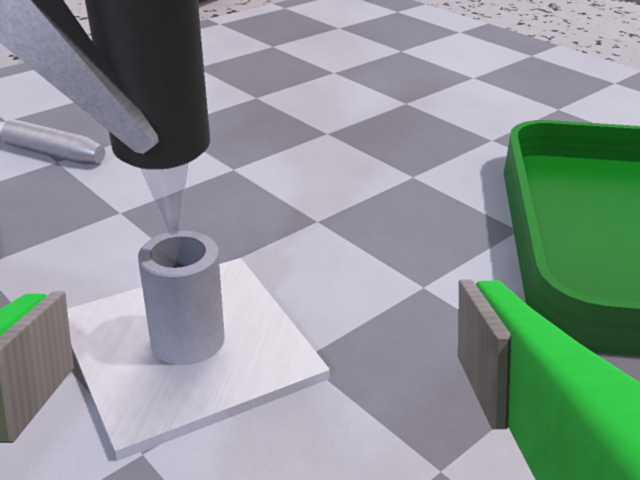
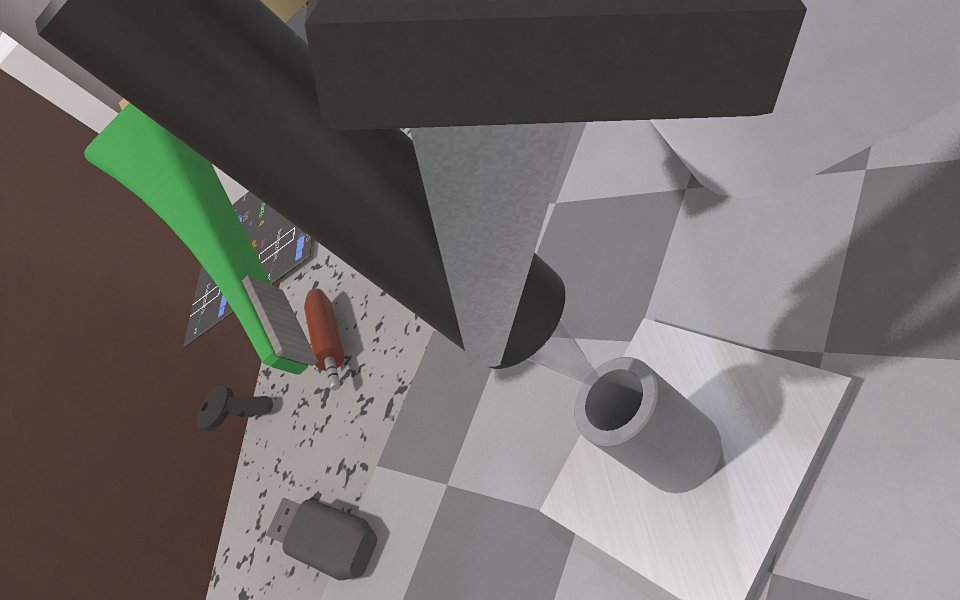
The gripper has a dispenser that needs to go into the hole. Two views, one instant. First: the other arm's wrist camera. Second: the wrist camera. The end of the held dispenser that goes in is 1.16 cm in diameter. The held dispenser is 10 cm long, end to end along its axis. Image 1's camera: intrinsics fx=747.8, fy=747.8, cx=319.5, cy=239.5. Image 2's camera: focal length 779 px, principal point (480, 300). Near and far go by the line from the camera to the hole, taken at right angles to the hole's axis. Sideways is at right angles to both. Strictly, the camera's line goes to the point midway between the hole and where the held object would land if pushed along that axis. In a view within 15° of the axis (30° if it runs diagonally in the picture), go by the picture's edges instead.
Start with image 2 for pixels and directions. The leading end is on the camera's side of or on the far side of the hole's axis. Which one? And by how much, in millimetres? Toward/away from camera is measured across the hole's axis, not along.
far side, 1.1 mm
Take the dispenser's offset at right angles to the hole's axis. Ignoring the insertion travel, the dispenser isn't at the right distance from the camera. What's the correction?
Bring it closer to the camera.
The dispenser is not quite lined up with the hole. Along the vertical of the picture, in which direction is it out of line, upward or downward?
Upward
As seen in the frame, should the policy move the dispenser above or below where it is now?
Below
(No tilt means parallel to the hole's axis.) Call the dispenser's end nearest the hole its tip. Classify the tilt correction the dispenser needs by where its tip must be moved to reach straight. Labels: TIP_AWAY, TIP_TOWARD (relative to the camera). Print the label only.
TIP_AWAY
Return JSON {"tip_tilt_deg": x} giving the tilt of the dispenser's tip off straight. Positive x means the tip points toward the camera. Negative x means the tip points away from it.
{"tip_tilt_deg": 3}
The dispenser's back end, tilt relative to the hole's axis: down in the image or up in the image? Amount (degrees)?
up, 1 degree
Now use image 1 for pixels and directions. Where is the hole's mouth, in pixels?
(178, 251)
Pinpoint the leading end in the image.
(173, 231)
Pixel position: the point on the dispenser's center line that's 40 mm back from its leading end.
(150, 60)
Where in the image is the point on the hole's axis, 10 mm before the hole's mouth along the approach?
(174, 213)
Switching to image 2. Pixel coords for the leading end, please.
(593, 380)
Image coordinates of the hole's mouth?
(613, 399)
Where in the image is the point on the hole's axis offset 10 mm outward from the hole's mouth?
(583, 376)
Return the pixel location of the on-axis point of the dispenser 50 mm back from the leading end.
(401, 221)
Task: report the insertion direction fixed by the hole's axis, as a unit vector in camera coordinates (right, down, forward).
[0.63, 0.48, 0.61]
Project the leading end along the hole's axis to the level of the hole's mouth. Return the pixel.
(611, 394)
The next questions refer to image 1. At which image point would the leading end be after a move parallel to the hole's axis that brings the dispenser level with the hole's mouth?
(176, 254)
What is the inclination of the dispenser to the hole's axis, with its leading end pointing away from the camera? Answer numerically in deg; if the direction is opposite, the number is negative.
4
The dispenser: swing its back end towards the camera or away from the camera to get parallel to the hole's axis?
away
